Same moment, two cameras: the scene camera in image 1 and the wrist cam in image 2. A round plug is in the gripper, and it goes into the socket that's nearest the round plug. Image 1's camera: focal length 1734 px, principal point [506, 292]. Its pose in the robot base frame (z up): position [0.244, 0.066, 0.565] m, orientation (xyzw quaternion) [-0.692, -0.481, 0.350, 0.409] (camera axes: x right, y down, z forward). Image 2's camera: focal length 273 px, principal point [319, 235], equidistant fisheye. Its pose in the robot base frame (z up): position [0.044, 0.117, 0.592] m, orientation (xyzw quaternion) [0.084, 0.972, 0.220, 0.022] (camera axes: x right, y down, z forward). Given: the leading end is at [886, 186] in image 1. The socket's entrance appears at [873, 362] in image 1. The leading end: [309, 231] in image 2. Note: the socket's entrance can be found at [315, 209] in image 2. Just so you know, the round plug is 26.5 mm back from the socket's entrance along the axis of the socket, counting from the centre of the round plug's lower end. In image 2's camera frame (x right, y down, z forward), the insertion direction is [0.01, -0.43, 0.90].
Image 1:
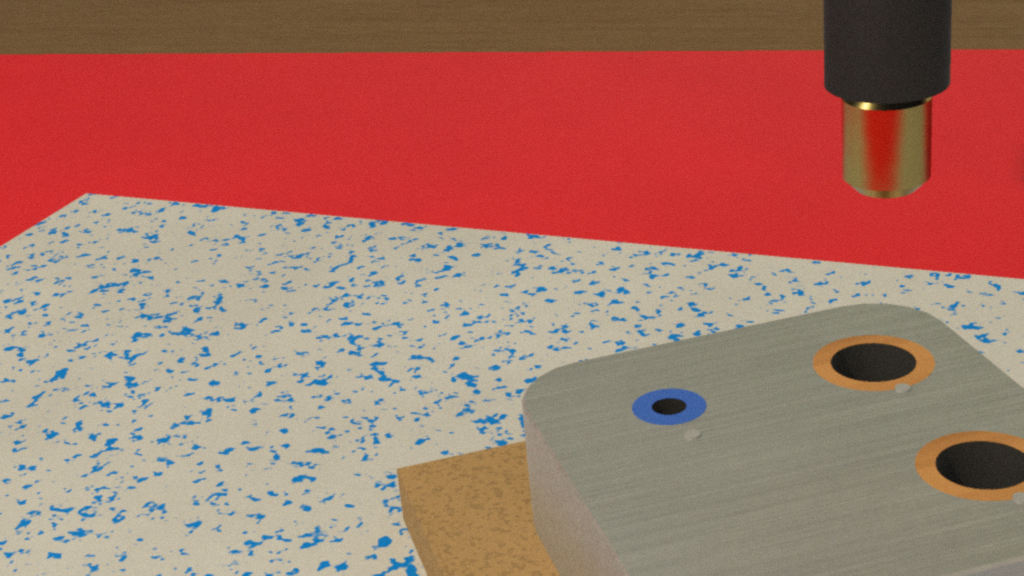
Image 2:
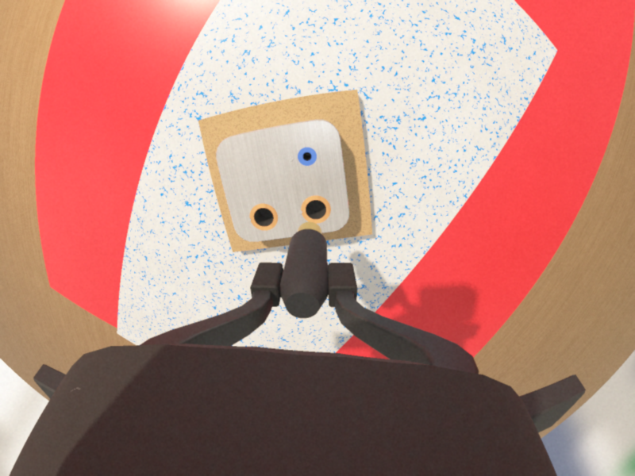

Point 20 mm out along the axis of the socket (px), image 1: [873, 227]
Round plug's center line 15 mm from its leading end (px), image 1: [886, 75]
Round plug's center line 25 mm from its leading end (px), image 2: [306, 259]
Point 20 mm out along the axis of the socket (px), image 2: [315, 224]
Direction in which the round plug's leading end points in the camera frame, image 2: [0.01, -0.43, 0.90]
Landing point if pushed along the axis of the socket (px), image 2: [311, 211]
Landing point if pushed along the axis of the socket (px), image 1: [885, 368]

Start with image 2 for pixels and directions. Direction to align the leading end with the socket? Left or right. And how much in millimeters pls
2.2 mm right

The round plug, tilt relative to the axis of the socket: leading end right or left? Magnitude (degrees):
0°

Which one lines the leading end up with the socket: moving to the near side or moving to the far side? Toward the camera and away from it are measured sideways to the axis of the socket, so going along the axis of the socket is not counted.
Near side

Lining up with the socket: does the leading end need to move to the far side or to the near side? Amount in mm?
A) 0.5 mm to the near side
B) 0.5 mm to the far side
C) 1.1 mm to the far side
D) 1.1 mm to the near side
D

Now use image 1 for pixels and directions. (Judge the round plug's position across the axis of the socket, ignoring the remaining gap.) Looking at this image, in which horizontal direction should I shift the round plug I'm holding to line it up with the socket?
To the left.

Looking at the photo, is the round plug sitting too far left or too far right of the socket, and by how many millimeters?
Too far right, 1.6 mm
